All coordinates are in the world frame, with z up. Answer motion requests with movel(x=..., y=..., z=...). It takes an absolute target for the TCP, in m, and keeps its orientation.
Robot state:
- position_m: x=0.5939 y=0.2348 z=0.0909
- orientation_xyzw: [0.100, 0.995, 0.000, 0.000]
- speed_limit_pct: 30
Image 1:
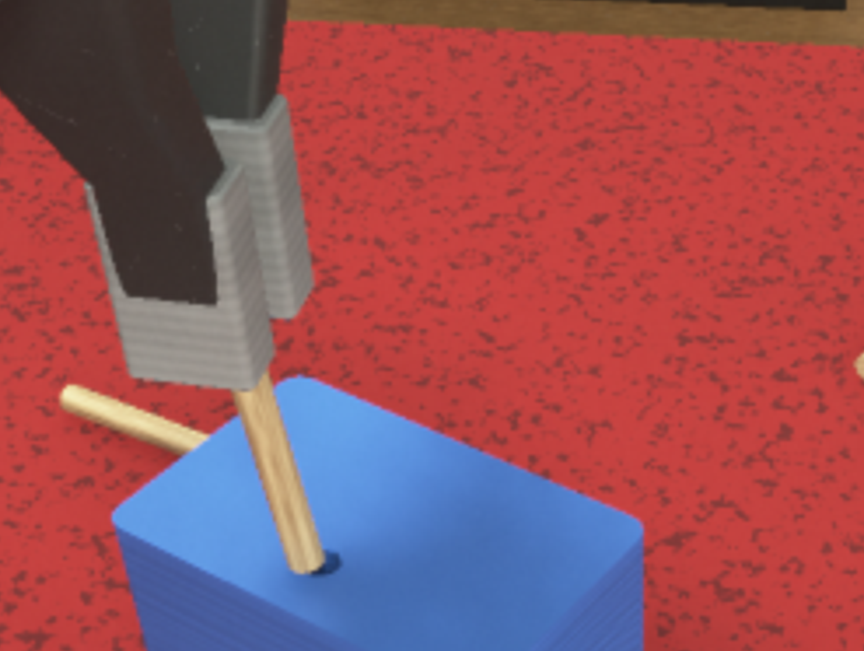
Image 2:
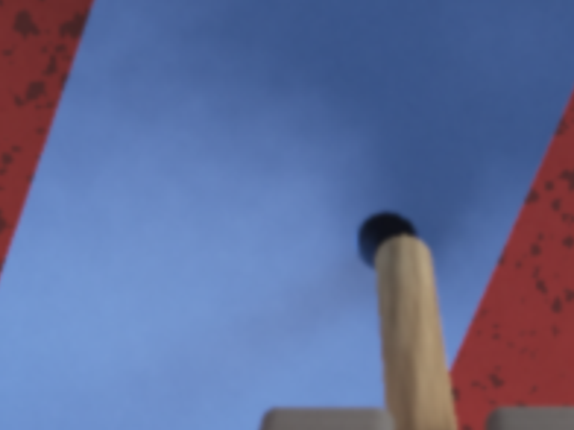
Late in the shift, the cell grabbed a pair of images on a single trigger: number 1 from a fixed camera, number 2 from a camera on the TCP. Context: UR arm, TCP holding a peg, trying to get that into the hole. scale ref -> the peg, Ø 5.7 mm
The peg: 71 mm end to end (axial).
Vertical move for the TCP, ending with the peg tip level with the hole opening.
movel(x=0.5939, y=0.2348, z=0.0893)
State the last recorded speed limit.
30%
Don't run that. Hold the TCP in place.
movel(x=0.5939, y=0.2348, z=0.0909)
